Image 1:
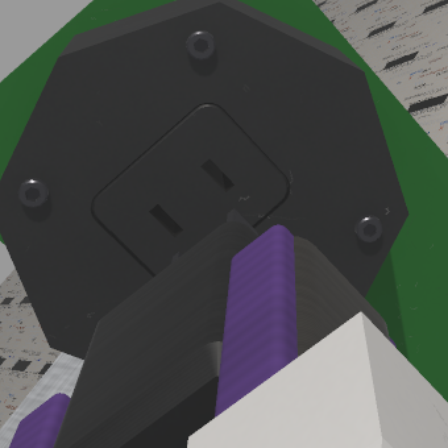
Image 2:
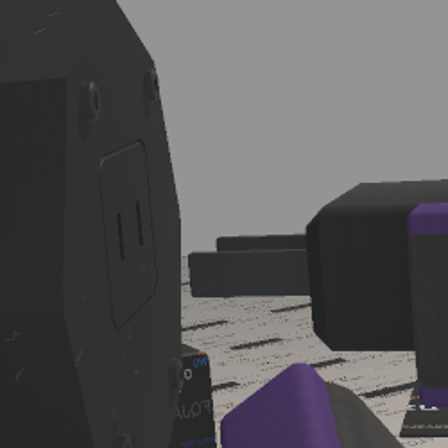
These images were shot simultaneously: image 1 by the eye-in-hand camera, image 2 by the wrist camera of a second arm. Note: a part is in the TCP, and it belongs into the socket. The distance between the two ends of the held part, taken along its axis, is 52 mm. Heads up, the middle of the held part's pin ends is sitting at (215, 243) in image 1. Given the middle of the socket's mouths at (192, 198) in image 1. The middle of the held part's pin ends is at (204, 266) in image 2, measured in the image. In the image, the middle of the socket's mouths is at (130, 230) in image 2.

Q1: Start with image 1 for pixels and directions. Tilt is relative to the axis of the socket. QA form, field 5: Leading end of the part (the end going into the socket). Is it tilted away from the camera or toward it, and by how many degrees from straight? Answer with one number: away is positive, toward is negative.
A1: -5°
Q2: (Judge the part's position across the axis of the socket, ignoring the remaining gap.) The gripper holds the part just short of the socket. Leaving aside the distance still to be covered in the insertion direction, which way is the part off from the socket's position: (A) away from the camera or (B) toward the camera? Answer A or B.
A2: A
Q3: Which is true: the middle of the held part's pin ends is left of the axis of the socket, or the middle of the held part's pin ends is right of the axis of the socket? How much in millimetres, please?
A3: right, 3 mm
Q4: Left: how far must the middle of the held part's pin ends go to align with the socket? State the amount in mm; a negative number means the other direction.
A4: 3
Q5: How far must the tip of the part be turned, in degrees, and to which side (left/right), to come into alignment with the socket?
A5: 8 degrees, left
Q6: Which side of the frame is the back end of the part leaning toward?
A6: Left
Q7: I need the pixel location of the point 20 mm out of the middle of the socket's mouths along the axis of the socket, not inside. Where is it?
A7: (194, 241)
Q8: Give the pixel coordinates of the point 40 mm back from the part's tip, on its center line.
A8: (191, 403)
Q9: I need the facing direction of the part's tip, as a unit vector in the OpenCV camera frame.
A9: [-0.01, -0.28, 0.96]
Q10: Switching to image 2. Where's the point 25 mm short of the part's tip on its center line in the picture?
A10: (372, 262)
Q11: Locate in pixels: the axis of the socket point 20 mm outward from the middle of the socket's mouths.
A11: (264, 222)
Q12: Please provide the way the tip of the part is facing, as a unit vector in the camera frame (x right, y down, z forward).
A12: [-0.94, 0.05, 0.34]
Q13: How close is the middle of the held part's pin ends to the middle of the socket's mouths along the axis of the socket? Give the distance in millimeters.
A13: 11 mm
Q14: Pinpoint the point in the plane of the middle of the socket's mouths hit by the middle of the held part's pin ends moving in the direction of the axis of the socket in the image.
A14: (133, 269)
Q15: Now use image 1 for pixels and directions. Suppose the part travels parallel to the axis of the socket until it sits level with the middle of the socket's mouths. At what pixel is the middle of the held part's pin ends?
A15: (212, 220)
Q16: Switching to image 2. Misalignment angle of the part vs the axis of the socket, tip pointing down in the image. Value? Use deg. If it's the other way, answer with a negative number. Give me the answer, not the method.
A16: -1
